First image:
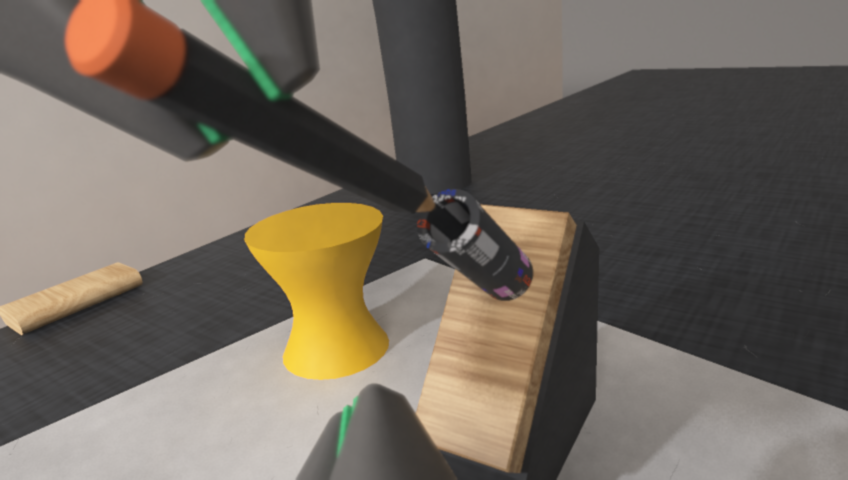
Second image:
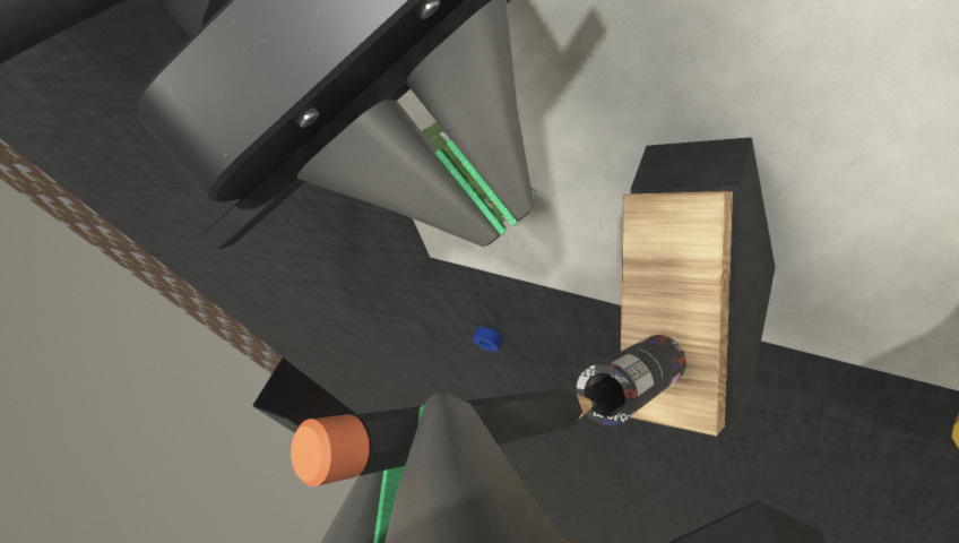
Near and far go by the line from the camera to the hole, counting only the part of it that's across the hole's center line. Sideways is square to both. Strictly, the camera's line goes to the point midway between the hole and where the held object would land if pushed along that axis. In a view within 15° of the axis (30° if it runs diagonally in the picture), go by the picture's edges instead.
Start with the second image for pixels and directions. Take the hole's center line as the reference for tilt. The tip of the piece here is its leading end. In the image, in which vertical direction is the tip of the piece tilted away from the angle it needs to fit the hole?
Down
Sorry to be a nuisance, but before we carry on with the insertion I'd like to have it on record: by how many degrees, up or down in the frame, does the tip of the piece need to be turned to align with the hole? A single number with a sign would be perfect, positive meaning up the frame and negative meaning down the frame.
+10°
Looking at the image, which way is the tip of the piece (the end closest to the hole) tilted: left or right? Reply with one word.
right
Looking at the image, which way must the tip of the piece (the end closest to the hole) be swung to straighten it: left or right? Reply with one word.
left
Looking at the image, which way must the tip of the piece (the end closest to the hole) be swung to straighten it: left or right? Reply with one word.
left
